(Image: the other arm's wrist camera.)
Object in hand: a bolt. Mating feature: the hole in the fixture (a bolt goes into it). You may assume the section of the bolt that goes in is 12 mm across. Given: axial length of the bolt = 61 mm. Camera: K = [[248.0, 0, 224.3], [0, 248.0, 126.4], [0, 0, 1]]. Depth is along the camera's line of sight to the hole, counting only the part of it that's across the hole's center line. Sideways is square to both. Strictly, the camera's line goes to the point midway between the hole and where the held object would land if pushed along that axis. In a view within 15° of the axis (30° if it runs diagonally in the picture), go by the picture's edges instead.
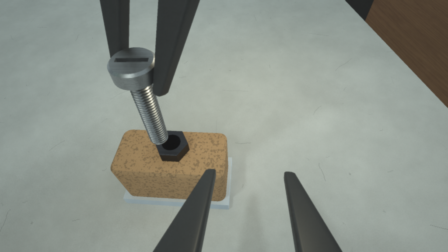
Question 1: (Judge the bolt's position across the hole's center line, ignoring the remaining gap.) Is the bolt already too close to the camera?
Yes
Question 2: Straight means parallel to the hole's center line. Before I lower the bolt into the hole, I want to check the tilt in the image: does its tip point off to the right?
No
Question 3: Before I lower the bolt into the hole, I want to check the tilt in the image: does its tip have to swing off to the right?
Yes
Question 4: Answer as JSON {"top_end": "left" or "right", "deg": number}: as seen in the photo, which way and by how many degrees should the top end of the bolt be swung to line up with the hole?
{"top_end": "left", "deg": 2}
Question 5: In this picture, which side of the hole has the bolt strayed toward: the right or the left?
It has strayed toward the left.
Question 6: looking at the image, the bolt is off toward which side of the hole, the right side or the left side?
the left side
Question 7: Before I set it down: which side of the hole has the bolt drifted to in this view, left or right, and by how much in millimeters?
Left, 6 millimeters
